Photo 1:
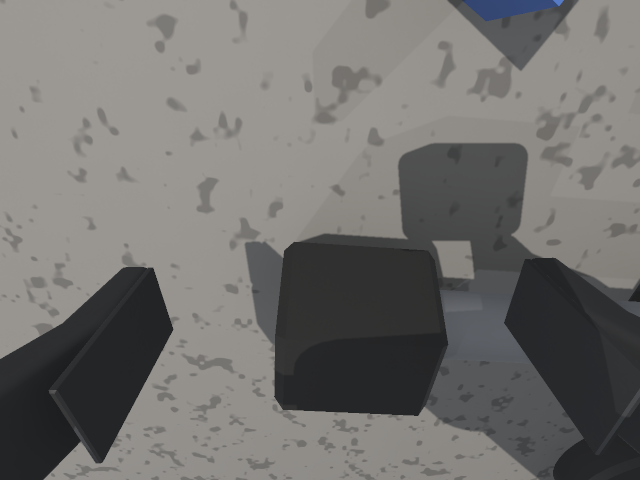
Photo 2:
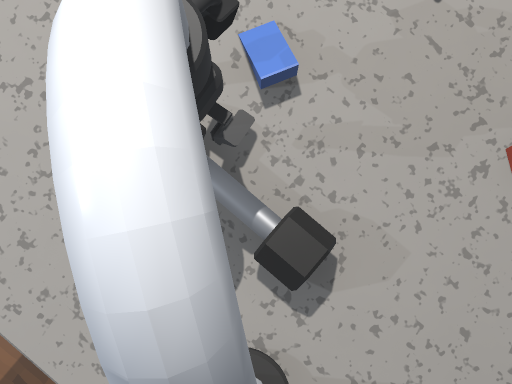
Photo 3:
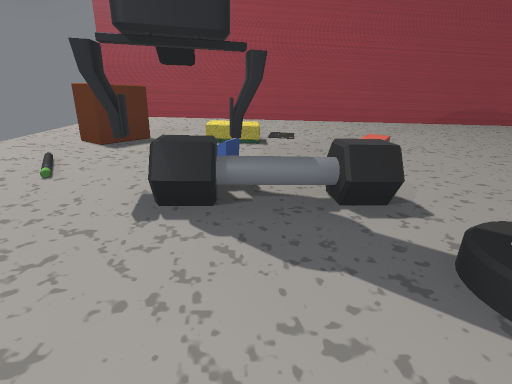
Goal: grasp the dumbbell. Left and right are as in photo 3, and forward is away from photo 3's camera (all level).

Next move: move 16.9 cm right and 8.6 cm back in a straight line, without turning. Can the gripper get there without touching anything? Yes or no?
No
